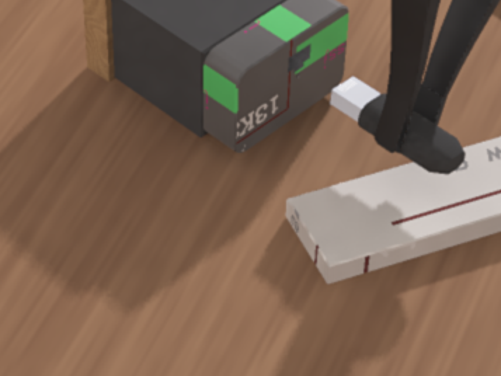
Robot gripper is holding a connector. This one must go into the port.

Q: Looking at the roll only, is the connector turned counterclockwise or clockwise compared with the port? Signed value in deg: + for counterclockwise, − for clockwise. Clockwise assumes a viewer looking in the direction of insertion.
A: -3

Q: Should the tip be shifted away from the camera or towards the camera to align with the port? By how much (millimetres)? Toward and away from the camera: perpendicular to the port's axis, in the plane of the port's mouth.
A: Towards, 1.8 mm

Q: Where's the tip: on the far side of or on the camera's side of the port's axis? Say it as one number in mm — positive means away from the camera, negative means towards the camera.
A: 1.8

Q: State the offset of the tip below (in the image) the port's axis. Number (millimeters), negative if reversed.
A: 1.6
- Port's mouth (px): (299, 57)
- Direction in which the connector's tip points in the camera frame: [-0.68, -0.52, 0.51]
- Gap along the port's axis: 21.3 mm
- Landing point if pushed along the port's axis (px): (299, 62)
